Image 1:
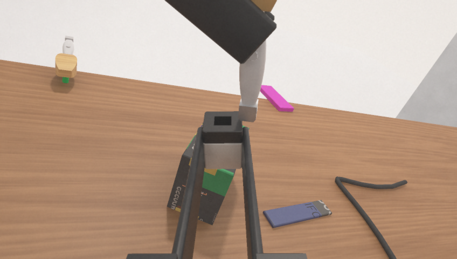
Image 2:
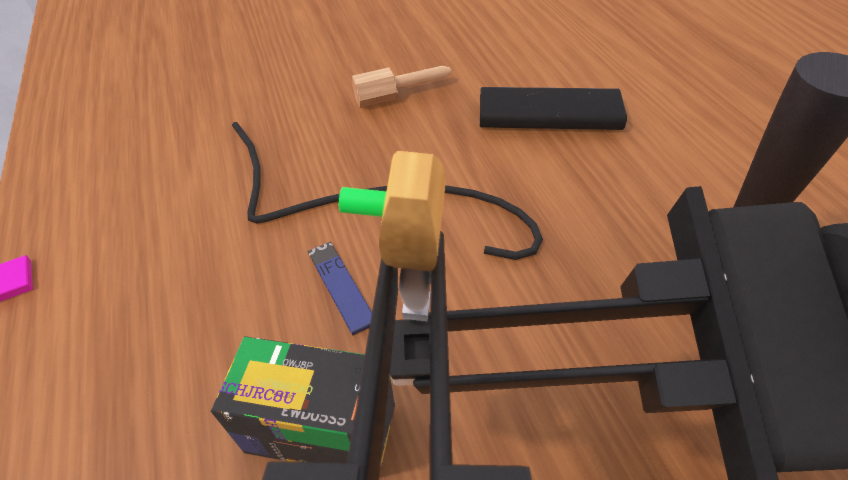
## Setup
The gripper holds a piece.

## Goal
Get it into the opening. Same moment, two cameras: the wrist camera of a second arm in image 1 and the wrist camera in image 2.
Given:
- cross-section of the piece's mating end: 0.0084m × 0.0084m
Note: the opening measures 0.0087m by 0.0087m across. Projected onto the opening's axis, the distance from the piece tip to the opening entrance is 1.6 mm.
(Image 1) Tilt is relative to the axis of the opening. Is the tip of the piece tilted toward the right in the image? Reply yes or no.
no
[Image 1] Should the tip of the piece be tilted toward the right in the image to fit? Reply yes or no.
yes
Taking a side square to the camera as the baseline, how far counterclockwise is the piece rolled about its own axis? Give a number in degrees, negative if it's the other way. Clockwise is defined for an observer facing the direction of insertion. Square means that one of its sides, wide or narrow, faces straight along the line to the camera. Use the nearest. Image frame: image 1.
-4
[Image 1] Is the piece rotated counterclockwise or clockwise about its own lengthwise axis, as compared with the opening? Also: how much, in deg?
clockwise, 9°
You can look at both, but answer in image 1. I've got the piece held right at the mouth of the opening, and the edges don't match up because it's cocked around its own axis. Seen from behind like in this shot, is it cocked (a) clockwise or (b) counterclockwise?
a
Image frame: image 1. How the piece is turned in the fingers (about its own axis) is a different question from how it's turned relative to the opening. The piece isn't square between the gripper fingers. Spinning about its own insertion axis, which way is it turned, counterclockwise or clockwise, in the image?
clockwise
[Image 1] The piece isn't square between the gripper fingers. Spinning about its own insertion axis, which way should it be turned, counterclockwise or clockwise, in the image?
counterclockwise
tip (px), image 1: (247, 118)
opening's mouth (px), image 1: (222, 120)
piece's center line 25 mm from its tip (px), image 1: (251, 70)
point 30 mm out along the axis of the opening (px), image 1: (221, 63)
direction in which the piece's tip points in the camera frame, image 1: [-0.04, 0.83, 0.56]
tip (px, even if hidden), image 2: (416, 310)
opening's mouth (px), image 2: (417, 346)
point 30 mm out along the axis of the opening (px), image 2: (415, 326)
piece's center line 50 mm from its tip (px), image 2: (414, 252)
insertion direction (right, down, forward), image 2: [0.00, 0.37, 0.93]
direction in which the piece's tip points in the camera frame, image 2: [0.00, 0.42, 0.91]
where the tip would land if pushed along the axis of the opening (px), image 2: (416, 311)
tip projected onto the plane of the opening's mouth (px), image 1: (247, 120)
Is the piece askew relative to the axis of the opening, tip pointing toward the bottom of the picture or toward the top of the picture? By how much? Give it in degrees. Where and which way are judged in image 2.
down, 3°
